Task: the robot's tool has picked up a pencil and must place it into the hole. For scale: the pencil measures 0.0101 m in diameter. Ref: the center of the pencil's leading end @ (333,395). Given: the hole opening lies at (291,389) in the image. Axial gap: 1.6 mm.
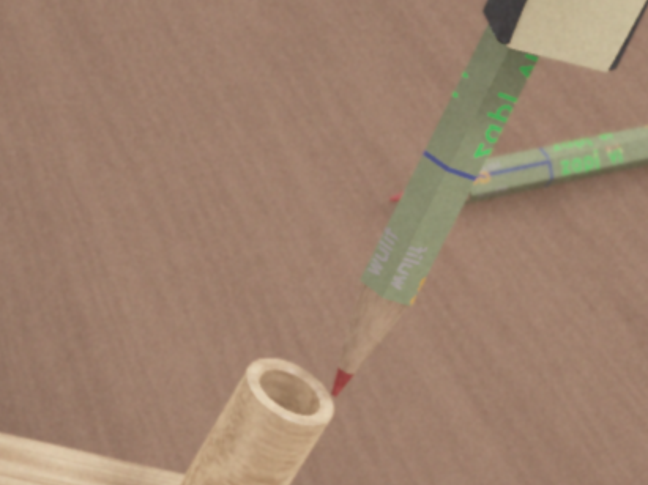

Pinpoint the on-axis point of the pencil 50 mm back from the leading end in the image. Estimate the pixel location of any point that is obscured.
(475,116)
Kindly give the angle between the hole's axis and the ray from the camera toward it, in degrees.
58.1°
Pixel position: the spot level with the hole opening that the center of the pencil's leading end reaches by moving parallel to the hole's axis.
(329,402)
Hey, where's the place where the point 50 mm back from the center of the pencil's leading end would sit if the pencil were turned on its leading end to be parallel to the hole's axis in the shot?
(492,142)
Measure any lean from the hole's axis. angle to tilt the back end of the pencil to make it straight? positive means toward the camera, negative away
+8.4°
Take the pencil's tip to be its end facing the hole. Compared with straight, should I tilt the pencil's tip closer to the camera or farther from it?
Farther from the camera.
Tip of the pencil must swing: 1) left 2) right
1
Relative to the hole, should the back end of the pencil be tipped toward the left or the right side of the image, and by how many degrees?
Toward the right side, 4.6 degrees
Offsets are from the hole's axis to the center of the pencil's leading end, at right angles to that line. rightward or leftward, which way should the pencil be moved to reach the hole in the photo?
leftward
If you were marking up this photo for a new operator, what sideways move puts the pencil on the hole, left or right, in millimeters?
Left, 6.1 mm
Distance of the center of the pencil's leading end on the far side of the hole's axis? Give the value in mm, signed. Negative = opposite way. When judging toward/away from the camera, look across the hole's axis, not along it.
+2.7
